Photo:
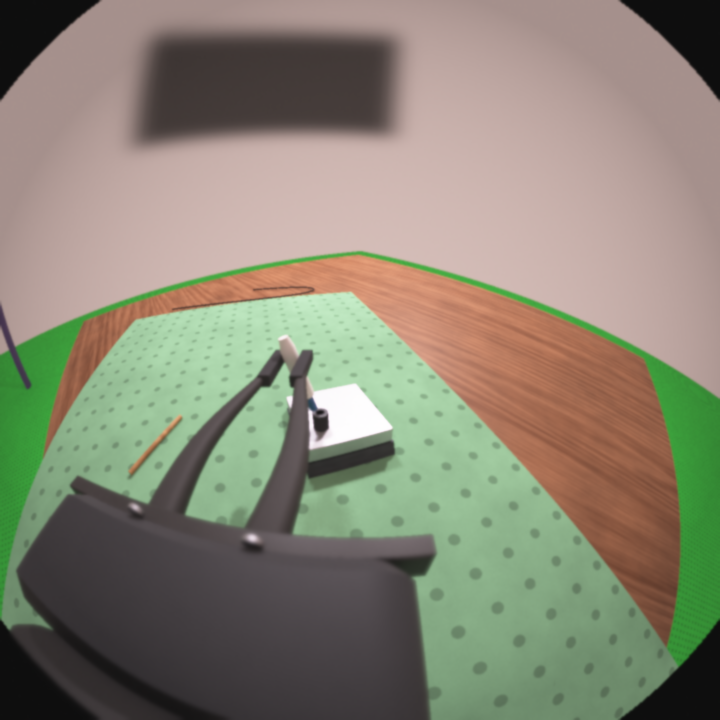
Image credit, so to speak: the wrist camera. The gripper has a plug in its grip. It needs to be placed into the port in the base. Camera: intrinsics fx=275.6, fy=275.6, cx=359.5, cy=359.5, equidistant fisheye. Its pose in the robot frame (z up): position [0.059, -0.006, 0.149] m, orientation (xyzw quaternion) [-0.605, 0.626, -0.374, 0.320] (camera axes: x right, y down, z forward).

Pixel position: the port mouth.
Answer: (320, 412)
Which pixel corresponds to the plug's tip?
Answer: (314, 409)
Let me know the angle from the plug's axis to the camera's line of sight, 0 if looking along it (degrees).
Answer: 60
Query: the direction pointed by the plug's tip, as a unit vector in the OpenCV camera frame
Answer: [0.29, 0.87, 0.40]
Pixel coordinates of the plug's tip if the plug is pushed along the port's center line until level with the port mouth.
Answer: (314, 414)
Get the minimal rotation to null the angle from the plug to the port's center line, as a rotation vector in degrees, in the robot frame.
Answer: [16, -1, -2]
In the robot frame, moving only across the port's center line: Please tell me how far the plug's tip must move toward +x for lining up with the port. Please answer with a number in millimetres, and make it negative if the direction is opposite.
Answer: 1.8
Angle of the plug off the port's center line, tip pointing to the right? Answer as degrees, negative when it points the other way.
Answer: 16
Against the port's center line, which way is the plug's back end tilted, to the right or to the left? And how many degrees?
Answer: 16° left
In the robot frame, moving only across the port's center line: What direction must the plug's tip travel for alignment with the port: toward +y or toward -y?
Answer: -y
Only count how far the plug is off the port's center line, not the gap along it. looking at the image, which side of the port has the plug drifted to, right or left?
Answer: left
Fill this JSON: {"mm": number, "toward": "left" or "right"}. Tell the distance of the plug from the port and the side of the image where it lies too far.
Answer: {"mm": 3.5, "toward": "left"}
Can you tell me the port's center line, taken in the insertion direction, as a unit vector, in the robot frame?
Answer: [-0.13, -0.04, -0.99]
